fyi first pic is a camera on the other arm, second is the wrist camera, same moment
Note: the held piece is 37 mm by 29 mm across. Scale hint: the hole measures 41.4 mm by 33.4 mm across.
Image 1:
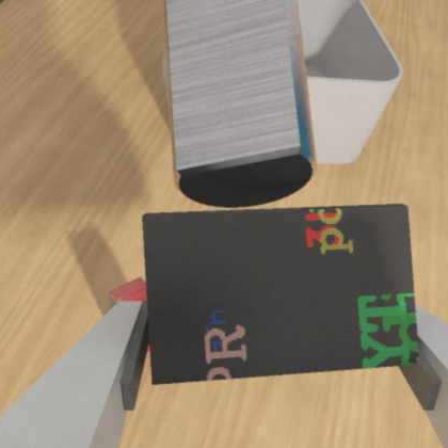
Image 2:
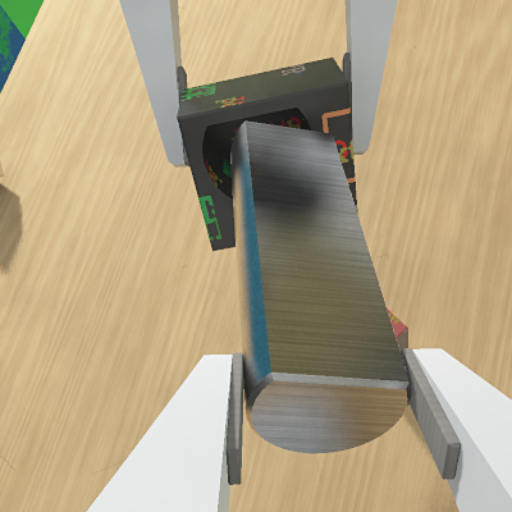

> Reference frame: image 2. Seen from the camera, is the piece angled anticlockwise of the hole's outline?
No
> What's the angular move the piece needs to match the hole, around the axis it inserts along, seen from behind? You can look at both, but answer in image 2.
20 degrees counterclockwise
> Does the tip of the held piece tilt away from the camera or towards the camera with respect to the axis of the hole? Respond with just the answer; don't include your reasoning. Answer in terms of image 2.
Towards
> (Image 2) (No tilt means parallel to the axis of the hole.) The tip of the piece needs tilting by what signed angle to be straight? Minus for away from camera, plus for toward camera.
-9°
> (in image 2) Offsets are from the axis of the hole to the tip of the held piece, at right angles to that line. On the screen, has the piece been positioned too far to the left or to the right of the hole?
It has been positioned too far to the right.
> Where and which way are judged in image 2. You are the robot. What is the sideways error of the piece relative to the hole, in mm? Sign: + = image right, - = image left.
+8.5 mm
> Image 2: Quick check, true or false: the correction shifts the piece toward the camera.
False
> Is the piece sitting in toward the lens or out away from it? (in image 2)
in
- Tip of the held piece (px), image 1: [245, 181]
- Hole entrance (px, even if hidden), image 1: [278, 222]
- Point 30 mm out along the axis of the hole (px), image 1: [271, 110]
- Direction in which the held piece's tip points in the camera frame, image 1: [0.07, 0.98, -0.18]
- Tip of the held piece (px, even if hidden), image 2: [282, 154]
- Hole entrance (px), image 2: [258, 152]
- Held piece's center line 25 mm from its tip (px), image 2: [289, 193]
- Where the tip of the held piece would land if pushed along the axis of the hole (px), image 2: [280, 144]
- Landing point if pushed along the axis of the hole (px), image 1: [247, 223]
